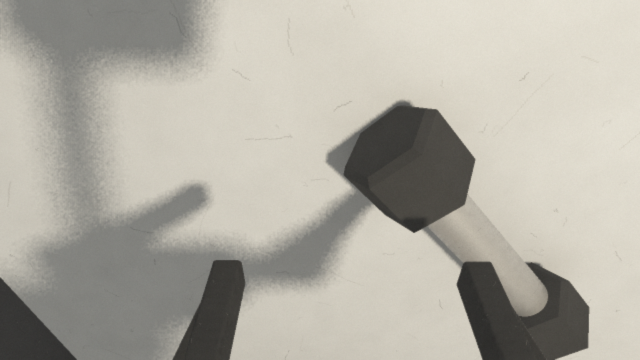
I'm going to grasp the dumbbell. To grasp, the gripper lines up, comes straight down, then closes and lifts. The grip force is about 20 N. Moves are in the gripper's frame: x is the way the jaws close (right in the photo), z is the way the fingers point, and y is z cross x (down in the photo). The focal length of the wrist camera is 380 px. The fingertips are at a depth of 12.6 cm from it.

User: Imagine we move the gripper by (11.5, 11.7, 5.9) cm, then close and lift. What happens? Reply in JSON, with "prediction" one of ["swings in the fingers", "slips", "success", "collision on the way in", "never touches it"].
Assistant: {"prediction": "slips"}

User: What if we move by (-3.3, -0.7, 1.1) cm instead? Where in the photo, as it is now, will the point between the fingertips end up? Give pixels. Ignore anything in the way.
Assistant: (254, 233)

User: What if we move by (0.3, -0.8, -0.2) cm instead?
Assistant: (361, 261)

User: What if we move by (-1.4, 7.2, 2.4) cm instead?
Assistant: (313, 332)

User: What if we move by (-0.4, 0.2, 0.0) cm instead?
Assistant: (337, 276)

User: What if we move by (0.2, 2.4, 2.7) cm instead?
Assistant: (349, 259)
